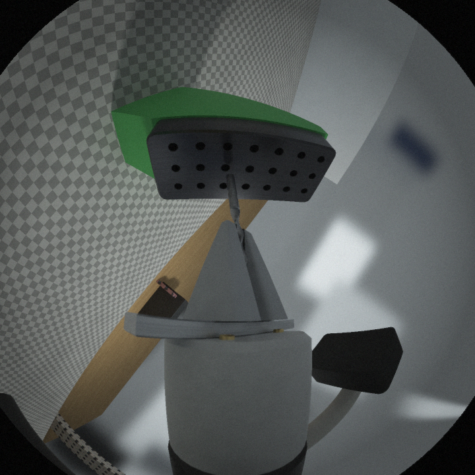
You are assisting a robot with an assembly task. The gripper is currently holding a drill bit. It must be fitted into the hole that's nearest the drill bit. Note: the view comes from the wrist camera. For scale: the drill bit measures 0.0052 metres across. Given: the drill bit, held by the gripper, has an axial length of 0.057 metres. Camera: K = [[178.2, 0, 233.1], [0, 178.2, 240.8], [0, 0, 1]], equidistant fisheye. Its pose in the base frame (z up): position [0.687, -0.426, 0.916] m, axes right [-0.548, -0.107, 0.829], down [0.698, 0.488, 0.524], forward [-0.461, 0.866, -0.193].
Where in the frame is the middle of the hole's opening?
[225, 168]
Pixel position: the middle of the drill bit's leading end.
[229, 176]
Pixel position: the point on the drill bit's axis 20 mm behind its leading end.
[233, 201]
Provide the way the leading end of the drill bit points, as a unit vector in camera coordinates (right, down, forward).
[-0.12, -0.90, 0.41]
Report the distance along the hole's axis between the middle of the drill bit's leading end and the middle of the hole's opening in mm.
4.7 mm
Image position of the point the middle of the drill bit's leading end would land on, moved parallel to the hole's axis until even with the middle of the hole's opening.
[229, 171]
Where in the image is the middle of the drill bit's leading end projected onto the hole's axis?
[225, 172]
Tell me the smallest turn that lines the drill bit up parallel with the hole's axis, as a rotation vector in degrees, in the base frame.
[3, 2, -4]
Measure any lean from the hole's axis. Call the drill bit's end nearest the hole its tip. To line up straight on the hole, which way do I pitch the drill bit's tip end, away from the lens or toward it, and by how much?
Away from the lens, 5°
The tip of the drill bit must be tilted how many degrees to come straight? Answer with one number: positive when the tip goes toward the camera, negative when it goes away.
-5°
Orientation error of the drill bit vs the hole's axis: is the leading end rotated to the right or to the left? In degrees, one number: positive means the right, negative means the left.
-2
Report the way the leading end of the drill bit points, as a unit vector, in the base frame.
[-0.76, -0.07, -0.65]
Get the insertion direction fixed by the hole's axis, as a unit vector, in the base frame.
[-0.78, 0.01, -0.62]
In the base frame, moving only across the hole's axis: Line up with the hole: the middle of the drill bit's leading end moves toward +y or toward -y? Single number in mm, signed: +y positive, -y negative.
-2.6
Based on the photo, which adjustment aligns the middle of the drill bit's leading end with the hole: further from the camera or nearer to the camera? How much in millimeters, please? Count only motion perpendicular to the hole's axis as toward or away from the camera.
Nearer, 3.0 mm
